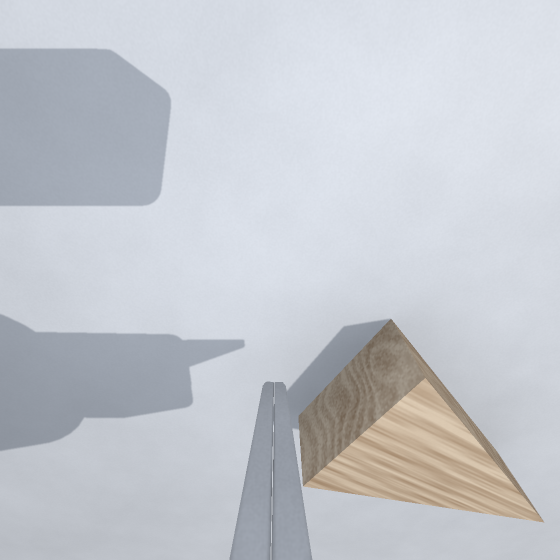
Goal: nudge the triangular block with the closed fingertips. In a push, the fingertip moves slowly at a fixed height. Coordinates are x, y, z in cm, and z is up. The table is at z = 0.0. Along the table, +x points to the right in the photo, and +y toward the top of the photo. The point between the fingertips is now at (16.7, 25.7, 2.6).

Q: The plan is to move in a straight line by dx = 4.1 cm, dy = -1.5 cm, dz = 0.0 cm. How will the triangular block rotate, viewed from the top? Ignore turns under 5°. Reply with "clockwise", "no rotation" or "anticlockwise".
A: clockwise

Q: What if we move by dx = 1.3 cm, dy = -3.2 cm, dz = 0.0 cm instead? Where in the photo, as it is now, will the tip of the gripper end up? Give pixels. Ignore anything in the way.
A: (309, 448)

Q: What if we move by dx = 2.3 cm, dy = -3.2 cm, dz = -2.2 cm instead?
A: (327, 401)
